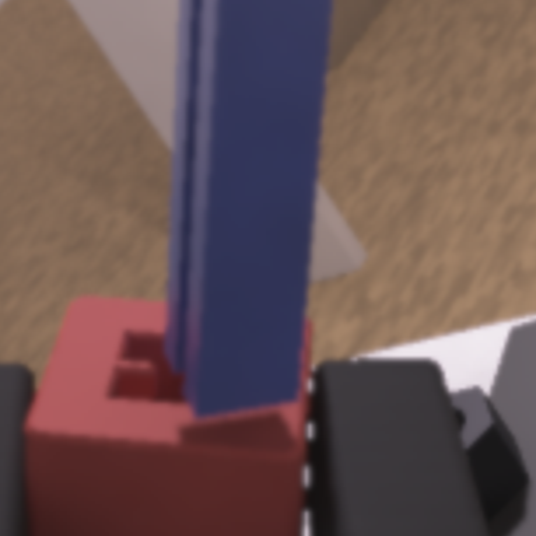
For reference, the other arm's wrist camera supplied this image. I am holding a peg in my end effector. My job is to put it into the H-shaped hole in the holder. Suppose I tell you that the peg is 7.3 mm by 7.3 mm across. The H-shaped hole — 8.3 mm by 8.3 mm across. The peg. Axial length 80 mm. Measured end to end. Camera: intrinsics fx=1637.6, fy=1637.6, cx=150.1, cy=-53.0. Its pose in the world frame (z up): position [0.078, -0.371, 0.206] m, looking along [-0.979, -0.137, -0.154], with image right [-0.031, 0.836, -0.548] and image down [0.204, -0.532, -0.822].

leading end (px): (230, 376)
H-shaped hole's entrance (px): (177, 367)
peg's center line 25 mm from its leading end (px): (250, 51)
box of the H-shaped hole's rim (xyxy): [112, 332, 239, 405]
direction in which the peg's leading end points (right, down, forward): [-0.03, 0.91, 0.41]
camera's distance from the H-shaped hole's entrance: 12.0 cm
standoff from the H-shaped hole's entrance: 2.2 mm
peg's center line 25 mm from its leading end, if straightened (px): (238, 32)
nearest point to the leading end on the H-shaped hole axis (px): (177, 341)
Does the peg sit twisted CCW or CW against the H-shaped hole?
It sits twisted 24° CCW.
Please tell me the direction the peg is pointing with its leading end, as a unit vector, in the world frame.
[-0.22, -0.56, -0.80]
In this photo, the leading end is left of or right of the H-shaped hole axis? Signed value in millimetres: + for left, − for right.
-3.7
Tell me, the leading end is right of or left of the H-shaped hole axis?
right
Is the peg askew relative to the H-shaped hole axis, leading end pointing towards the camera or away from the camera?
away
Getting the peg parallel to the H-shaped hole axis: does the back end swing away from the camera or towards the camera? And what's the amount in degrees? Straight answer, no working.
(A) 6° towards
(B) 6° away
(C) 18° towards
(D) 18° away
B
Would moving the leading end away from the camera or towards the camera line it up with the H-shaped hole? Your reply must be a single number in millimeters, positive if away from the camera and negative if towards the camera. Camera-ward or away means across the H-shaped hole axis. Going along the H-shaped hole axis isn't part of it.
4.3
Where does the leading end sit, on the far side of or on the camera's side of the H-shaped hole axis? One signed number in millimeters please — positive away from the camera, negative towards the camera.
-4.3
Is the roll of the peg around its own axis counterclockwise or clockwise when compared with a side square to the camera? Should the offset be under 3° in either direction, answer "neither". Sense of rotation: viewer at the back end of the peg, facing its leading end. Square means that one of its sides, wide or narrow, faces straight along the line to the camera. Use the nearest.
counterclockwise
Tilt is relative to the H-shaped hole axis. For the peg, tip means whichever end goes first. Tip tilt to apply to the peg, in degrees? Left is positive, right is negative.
-2°
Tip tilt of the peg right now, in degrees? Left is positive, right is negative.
+2°
